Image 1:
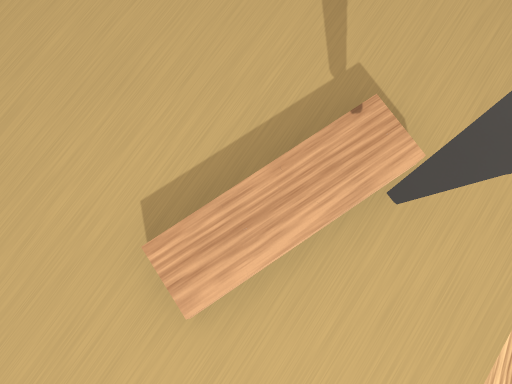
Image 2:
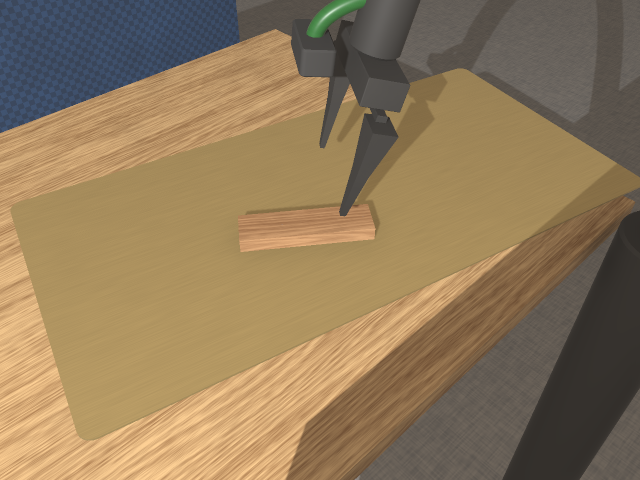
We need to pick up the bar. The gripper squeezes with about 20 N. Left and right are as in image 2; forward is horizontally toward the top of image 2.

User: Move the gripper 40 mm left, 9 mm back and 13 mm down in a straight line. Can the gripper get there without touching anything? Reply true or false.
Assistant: true
